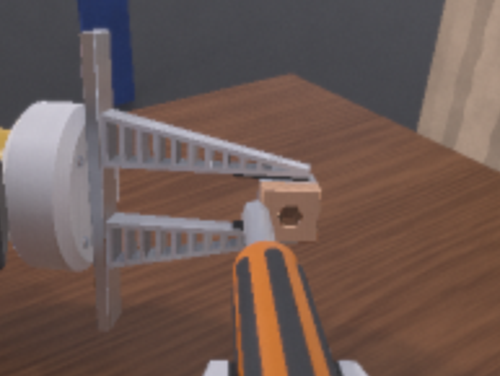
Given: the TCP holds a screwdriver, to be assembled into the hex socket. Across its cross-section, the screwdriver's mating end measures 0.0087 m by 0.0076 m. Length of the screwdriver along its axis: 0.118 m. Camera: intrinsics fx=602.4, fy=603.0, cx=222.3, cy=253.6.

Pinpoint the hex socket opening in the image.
(290,216)
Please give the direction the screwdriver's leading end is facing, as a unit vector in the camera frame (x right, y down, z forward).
[-0.01, -0.38, 0.93]
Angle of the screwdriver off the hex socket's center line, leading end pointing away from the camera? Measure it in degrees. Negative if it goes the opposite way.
1
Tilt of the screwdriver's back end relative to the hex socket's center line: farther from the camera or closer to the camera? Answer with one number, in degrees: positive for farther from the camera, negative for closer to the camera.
-1
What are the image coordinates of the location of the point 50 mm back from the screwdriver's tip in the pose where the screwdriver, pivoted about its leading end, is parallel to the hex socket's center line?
(265,275)
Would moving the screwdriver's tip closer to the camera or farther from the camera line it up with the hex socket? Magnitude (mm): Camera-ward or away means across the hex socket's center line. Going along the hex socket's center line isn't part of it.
farther, 17.0 mm
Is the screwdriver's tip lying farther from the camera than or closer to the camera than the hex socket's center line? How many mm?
closer, 17.0 mm
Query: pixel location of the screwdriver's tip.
(255,211)
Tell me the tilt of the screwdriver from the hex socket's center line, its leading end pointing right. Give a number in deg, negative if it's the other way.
0
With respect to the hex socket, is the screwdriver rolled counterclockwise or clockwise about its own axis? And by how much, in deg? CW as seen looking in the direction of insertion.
Hard to tell from this view: probably between 5 degrees counterclockwise and 34 degrees counterclockwise. I'd look again from closer, or from another side.
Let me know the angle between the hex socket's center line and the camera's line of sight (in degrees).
20 degrees
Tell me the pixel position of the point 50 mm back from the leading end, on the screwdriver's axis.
(266,274)
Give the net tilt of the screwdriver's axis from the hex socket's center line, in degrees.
1 degree
